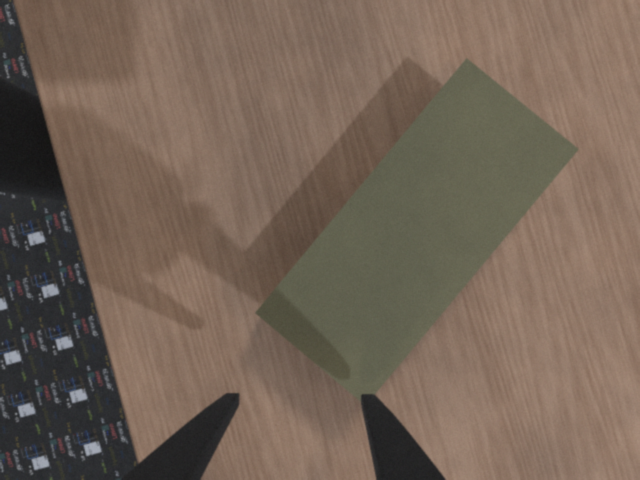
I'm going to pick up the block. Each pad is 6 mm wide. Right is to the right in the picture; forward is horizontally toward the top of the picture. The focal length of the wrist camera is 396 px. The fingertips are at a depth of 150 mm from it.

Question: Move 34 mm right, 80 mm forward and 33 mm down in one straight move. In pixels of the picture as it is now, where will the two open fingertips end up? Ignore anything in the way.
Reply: (328, 198) and (428, 198)

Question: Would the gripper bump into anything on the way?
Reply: Yes.

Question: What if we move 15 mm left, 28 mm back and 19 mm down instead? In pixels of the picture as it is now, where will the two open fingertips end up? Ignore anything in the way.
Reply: (215, 448) and (323, 449)

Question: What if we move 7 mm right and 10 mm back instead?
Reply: (258, 425) and (379, 426)
